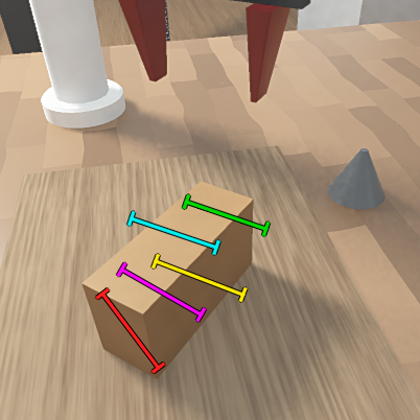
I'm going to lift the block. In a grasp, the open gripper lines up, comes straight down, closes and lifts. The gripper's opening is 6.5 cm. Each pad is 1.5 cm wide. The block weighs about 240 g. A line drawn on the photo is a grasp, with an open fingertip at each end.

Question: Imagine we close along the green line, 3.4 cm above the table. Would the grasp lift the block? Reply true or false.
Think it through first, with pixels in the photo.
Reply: Open fingertips: (186, 201) and (265, 229)
Way in: clear.
The fingers overlap it by 2.4 cm from their tips.
Width at the pads: 4.1 cm
Once gripped, the pads press on it head-on.
Weight: about 240 g
Center of mass: (180, 271), 5.5 cm horizontally from the middle of where it's gripped
The pads can hold that.
Answer: true
